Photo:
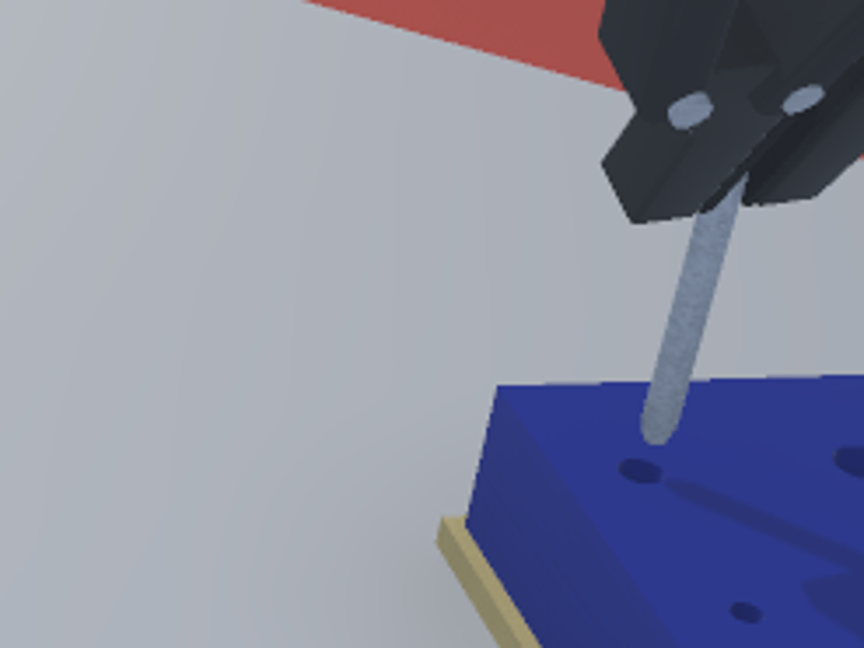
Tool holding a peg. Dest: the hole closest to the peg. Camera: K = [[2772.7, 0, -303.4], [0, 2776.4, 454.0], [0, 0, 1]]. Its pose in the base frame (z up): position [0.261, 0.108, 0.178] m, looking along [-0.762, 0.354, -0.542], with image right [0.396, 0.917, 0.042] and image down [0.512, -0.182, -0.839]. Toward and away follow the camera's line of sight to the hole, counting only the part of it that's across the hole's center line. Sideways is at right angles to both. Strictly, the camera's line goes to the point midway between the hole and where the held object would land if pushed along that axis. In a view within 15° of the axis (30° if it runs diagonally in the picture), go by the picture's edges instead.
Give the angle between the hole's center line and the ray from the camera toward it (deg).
60 degrees

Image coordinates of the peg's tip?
[654, 439]

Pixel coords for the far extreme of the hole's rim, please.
[644, 460]

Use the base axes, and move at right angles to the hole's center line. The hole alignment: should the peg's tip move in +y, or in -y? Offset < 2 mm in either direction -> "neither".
neither

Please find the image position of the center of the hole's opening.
[641, 471]

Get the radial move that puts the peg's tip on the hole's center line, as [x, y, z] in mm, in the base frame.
[-0.4, -0.4, 0.0]

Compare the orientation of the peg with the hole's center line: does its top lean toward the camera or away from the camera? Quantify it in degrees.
0 degrees

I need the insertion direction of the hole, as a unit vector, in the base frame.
[0.00, 0.00, -1.00]

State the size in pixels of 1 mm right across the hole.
8.1

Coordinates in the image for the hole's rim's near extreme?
[637, 482]

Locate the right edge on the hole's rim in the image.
[664, 477]

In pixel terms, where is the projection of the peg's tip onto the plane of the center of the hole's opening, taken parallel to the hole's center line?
[645, 472]

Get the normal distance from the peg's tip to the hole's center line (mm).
0.6 mm
